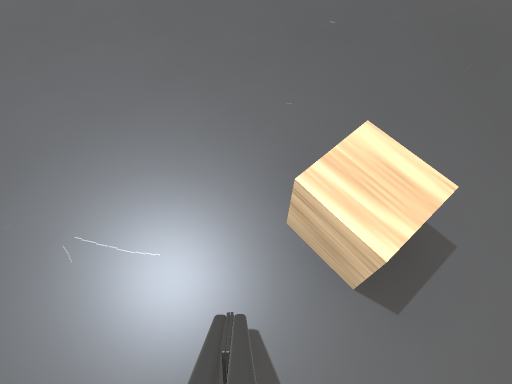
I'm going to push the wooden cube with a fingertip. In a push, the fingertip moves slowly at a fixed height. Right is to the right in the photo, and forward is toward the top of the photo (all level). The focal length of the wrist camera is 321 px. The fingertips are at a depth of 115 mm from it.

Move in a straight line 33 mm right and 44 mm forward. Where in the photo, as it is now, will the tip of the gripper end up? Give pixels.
[312, 218]

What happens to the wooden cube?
It slides, and turns clockwise by about 20° (seen from above).

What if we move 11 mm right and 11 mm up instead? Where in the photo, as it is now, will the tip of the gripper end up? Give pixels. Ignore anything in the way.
[263, 329]
